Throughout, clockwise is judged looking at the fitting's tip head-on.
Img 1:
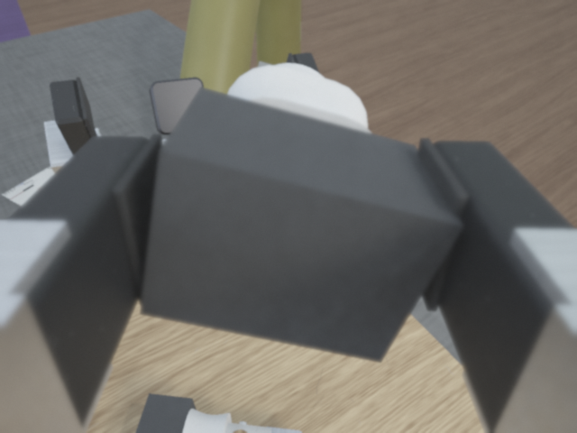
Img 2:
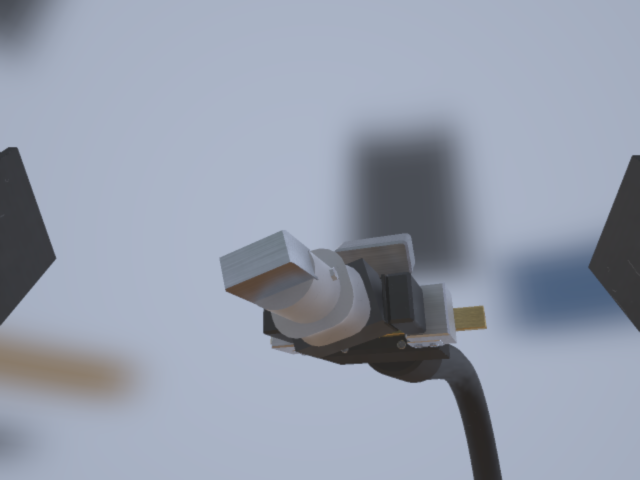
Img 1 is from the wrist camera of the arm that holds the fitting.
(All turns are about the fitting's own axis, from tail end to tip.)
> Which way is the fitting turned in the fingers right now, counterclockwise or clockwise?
counterclockwise
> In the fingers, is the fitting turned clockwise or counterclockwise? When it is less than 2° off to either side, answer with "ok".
counterclockwise
